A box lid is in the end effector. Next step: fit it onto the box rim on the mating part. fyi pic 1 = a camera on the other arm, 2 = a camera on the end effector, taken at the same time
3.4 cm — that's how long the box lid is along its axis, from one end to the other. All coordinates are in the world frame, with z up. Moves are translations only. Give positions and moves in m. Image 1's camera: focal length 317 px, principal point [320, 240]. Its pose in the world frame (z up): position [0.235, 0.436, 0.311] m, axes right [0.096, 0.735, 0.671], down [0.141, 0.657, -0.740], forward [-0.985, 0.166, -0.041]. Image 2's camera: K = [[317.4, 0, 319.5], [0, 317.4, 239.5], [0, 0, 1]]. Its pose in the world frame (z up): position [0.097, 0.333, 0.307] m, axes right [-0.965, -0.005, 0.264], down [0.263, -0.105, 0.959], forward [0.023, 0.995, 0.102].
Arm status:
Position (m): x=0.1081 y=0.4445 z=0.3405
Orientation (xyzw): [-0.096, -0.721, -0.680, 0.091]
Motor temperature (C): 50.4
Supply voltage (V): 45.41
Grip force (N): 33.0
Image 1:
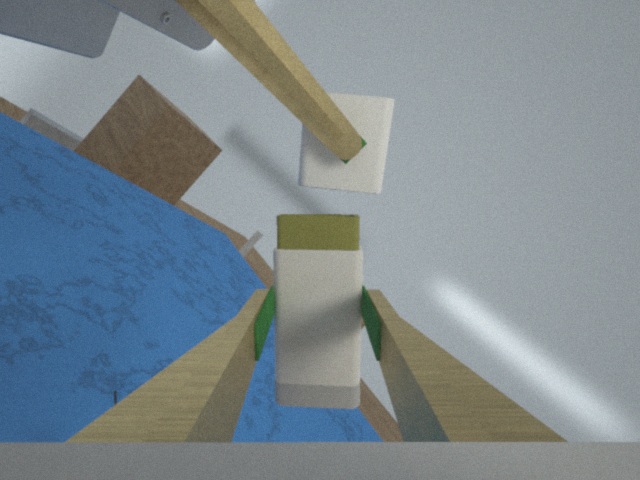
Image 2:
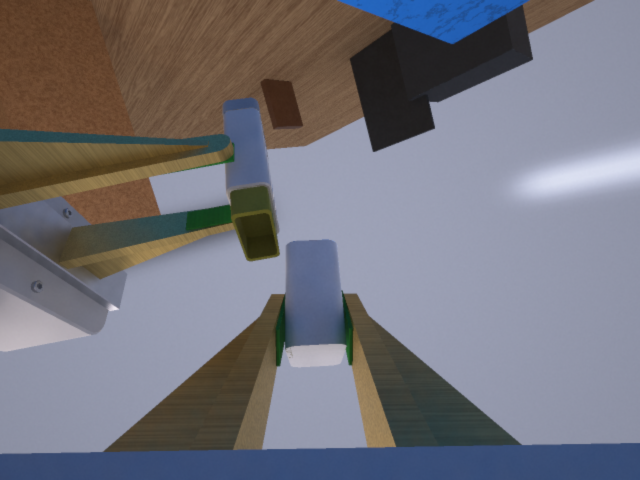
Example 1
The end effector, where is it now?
x=0.1081 y=0.4445 z=0.3405

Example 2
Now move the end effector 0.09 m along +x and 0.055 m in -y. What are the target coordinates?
x=0.1981 y=0.3895 z=0.3405
